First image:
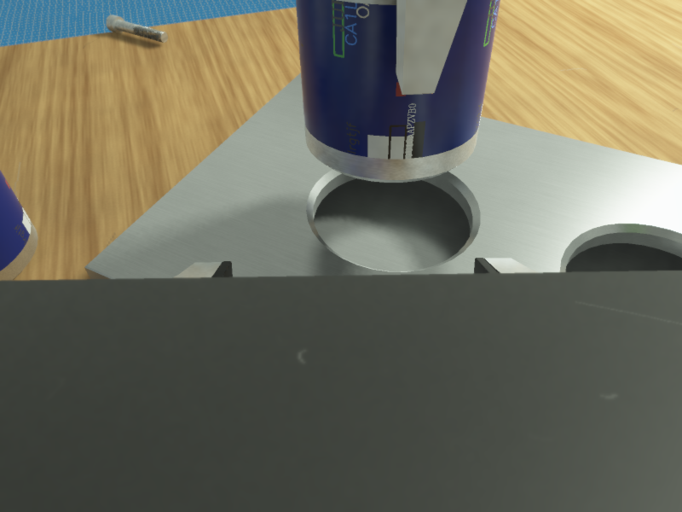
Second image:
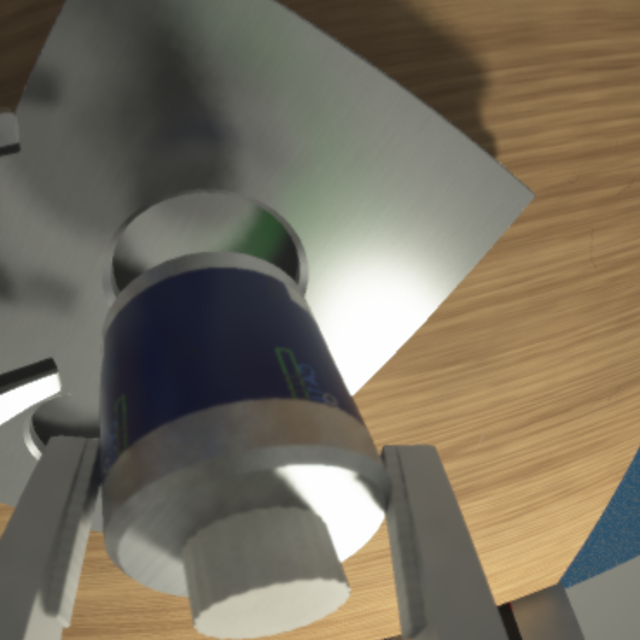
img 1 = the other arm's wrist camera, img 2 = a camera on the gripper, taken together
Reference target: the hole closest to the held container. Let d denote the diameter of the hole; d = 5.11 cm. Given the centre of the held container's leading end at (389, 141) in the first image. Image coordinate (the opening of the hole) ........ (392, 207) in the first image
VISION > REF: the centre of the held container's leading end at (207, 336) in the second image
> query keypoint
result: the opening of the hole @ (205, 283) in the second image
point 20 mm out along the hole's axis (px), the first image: (398, 154)
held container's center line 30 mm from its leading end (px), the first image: (394, 30)
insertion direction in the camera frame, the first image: [0.00, 0.68, 0.73]
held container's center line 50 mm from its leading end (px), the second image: (253, 534)
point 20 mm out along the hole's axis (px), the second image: (206, 332)
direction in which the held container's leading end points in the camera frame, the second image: [-0.22, -0.56, 0.79]
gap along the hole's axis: 2.5 cm
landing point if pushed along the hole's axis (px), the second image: (205, 274)
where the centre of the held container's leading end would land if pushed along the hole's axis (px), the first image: (383, 207)
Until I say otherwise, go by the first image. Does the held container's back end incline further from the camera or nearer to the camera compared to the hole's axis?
further
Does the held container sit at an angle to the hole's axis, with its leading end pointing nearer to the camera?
yes
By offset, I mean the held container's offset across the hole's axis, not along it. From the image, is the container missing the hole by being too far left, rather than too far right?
Yes
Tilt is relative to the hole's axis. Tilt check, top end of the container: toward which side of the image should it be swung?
Right
